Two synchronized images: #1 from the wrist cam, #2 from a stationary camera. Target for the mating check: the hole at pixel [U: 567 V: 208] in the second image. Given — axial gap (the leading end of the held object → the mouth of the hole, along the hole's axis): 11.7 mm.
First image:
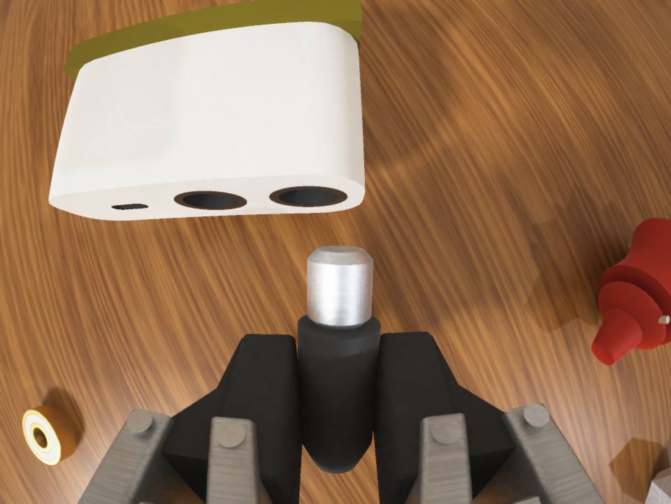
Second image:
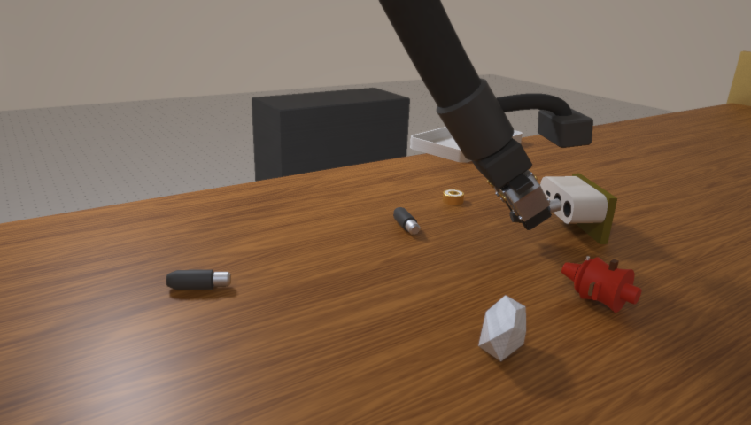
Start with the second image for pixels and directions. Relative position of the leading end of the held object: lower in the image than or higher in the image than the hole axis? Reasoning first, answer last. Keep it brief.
Tip at x=560, y=204, hole at x=567, y=208
Gap along the axis ≈ 11.7 mm
Pushed straight in, it lands at x=571, y=203
Its miss has a component of 5.1 px up in the image
Scale that way ≈ 1.04 px/mm
Offset = 5.1 / 1.04 = 4.9 mm
=> Higher

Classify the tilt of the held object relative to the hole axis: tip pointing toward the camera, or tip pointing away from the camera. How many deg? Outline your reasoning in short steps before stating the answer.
If it were straight, the held object would be seen about 63° from end-on
It's seen about 71° from end-on
Its tail end leans 71 - 63 = 8° away from the camera, so its tip points toward the camera
=> 8 degrees toward

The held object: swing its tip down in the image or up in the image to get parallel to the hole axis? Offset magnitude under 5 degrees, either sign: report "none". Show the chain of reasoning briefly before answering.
Tip at x=560, y=204
30 mm back along its center line: x=529, y=212
If it were straight, that would be at x=530, y=204
The difference has a component of 7.4 px down in the image
At about 1.05 px/mm, that's 7.4 / 1.05 = 7.0 mm
Its tail end leans asin(7.0 / 30) = 13° that way, so its tip points up in the image
=> Down

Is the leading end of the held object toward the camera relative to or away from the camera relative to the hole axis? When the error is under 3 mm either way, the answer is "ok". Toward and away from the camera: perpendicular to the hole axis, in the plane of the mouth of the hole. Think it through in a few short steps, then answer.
The second image: tip at x=560, y=204, hole at x=567, y=208
The first image: tip at x=340, y=248, hole at x=308, y=197
Let g be the gap along the axis, d the offset away from the second image's camera, and s the offset downward in the second image
s ≈ -4.9 mm
In the second image it looks 6.2 mm out along the axis: 0.89 g + 0.46 d = 6.2
In the first image it looks 5.7 mm across the axis (right is positive): -0.89 d + 0.46 s = 5.7
Solving: g = 11.6 mm, d = -8.9 mm
=> Toward
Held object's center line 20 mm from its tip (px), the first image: x=338, y=351
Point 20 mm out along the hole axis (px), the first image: x=308, y=295
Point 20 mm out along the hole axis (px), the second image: x=547, y=209
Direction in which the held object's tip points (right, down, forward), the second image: [0.97, -0.26, 0.02]
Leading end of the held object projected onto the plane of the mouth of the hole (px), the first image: x=339, y=185
